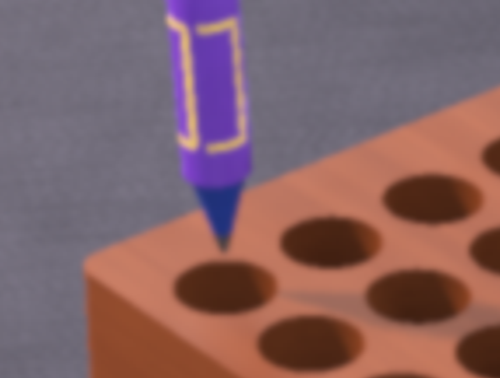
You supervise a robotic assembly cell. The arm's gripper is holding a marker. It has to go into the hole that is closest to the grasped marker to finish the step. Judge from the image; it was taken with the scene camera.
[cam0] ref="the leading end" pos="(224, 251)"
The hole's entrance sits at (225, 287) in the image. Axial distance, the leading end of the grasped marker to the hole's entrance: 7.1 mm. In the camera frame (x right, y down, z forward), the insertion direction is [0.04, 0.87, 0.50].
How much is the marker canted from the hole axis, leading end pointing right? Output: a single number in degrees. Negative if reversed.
+3
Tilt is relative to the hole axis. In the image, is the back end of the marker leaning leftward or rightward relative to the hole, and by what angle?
Leftward, 3°
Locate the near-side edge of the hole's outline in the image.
(226, 315)
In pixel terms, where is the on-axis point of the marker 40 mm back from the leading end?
(207, 51)
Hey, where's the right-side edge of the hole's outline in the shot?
(278, 285)
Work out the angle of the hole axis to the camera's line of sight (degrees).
58°
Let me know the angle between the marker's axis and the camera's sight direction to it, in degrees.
60°
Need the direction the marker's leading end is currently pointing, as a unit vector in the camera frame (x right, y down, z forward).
[0.09, 0.88, 0.47]
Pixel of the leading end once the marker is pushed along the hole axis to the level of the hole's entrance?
(225, 285)
